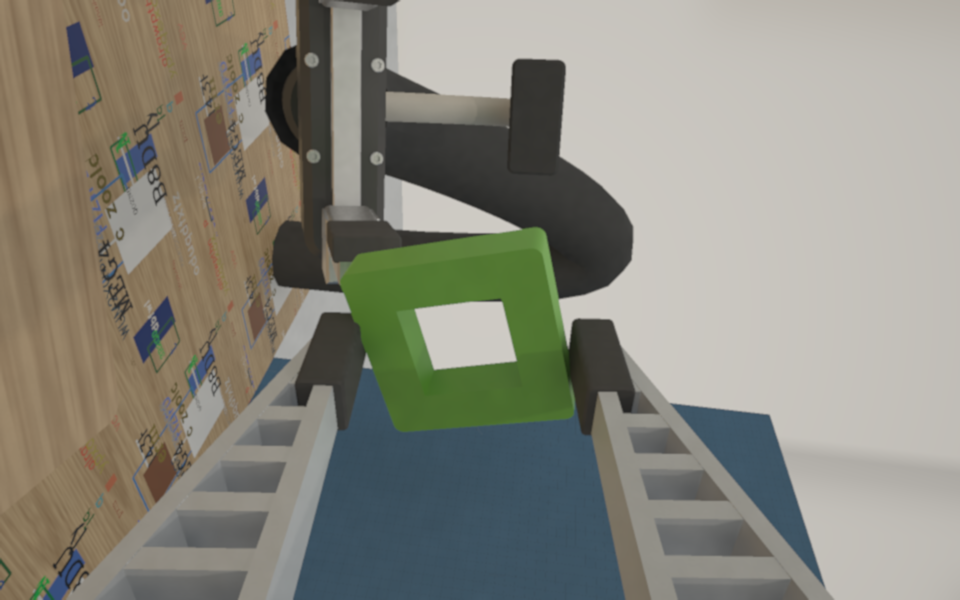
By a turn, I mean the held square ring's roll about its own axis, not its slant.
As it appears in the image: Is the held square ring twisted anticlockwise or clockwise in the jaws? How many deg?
Anticlockwise, 15°
